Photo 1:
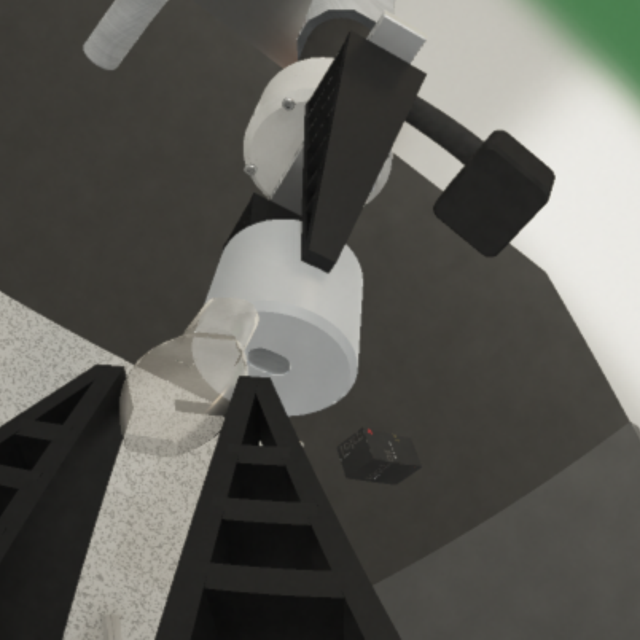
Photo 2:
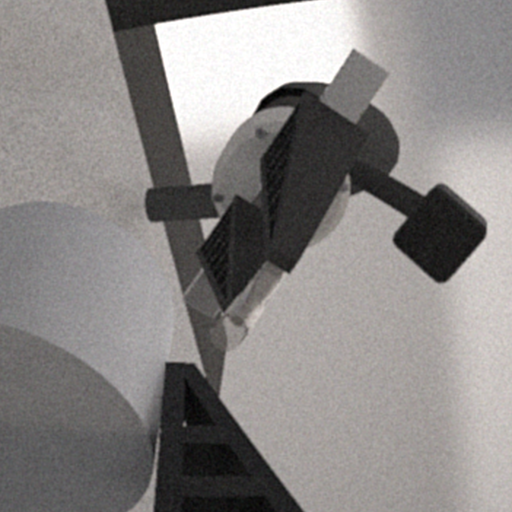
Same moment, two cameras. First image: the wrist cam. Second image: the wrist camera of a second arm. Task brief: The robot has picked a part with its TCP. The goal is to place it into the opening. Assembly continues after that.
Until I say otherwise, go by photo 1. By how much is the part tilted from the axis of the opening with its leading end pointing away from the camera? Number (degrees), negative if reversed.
19.4

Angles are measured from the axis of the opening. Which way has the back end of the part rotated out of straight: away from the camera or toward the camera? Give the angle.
Toward the camera, 19.4°

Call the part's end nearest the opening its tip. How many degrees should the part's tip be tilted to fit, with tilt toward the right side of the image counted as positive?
-5.7°

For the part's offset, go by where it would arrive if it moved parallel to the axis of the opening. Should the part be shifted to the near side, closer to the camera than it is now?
No

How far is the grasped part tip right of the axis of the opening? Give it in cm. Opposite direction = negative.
-1.06

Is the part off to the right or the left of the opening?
It's off to the left.

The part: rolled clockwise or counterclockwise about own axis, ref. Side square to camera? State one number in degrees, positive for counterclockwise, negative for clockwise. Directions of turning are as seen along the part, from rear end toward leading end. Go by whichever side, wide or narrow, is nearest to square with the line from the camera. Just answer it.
30.6

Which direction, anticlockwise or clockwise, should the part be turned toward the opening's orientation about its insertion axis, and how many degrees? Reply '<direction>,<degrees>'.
clockwise,28.8

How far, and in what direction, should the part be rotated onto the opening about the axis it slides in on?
28.8 degrees clockwise

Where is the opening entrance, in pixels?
(268, 362)

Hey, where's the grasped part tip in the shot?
(231, 315)

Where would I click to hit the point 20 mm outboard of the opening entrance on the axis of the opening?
(256, 422)

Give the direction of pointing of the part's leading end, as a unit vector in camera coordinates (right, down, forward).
[0.04, -0.18, 0.98]

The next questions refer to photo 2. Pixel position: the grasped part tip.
(229, 333)

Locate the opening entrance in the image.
(68, 312)

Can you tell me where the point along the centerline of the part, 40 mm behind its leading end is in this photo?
(266, 280)

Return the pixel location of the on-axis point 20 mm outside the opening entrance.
(89, 261)

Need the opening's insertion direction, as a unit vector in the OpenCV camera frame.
[-0.07, 0.36, -0.93]

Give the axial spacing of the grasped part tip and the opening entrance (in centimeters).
2.25 cm

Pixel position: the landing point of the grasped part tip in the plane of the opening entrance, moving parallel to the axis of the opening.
(228, 396)

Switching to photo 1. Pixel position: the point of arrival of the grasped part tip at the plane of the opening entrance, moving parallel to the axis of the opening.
(251, 247)

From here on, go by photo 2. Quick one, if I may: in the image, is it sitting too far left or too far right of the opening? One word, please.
right

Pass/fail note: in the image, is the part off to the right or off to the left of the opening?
Off to the right
